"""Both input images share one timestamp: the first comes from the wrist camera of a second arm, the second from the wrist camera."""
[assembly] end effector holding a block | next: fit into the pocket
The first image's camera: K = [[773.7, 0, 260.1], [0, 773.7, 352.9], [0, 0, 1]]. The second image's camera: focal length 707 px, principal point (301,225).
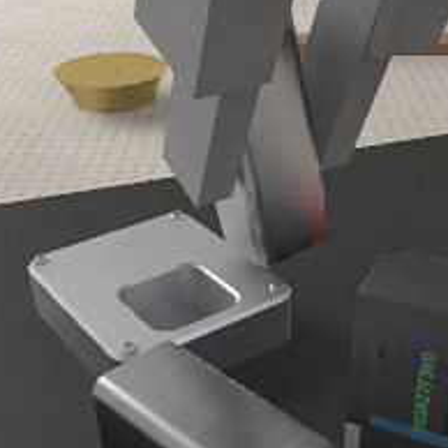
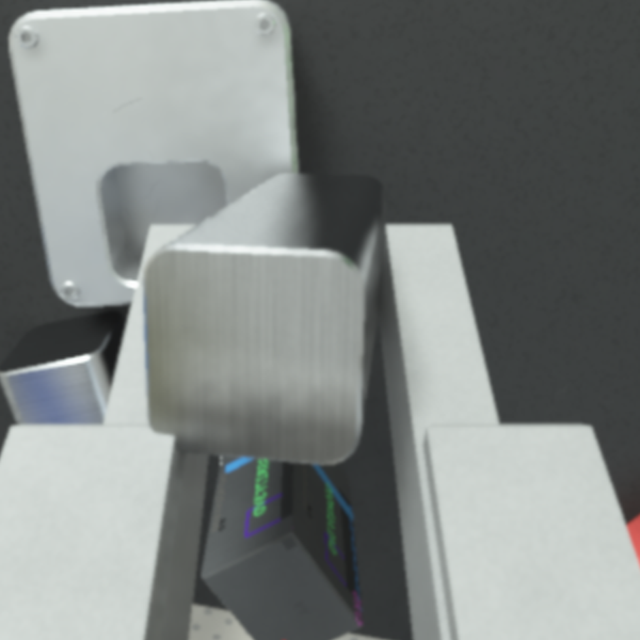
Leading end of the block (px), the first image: (278,239)
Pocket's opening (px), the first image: (177,295)
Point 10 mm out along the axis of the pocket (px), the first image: (175,268)
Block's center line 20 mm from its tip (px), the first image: (266,185)
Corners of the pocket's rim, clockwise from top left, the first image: (112,290), (192,261), (244,300), (160,334)
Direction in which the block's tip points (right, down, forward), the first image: [0.21, 0.79, 0.57]
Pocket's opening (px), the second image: (166,224)
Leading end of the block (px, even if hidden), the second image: (324,234)
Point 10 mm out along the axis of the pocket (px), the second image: (158,237)
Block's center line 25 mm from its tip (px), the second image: (310,257)
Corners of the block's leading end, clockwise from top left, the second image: (267,174), (384,178), (381,292), (267,286)
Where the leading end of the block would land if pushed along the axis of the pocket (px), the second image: (323,223)
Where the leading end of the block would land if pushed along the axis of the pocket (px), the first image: (278,259)
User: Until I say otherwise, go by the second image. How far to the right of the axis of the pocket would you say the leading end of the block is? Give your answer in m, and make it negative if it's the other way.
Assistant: 0.0384
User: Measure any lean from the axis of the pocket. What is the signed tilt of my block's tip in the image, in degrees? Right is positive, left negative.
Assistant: 10.3°
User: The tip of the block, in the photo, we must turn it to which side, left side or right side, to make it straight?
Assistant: left
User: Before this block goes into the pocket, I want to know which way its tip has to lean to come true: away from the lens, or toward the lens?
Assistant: Toward the lens
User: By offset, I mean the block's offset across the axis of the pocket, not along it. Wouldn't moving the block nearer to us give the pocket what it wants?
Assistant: No
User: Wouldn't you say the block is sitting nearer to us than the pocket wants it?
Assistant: Yes
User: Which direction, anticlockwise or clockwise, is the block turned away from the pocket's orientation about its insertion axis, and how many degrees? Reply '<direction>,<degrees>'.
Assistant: clockwise,3.0
